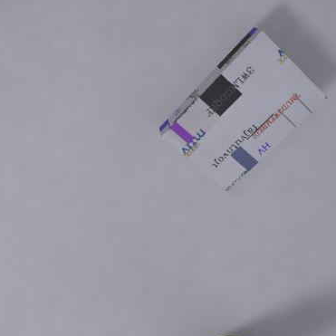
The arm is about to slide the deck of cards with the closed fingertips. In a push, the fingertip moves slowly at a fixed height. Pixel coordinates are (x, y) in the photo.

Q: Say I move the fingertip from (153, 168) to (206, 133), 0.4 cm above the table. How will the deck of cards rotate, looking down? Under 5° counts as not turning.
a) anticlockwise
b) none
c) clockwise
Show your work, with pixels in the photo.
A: In the photo, it goes mostly right.
The center of mass is at (239, 113).
The push's line passes through the center of mass.
Pushing right, through the center of mass, slides it with almost no turn.
Answer: b
